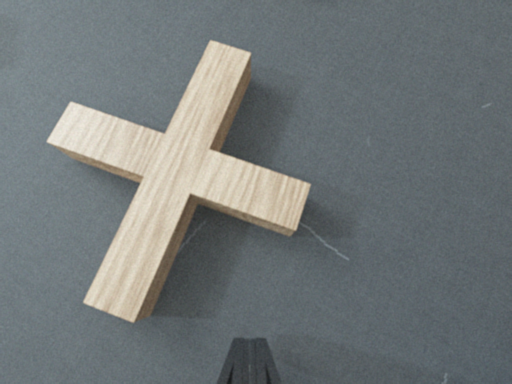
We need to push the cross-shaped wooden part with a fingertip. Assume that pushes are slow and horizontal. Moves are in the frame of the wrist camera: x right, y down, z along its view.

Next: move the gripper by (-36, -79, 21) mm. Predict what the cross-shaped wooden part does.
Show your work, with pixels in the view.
The push goes from (249, 348) to (166, 134).
In the view, it goes mostly up.
The center of mass is at (182, 170).
The push's line passes through the center of mass.
Pushing up, through the center of mass, slides it with almost no turn.
Answer: It slides along with almost no turn.
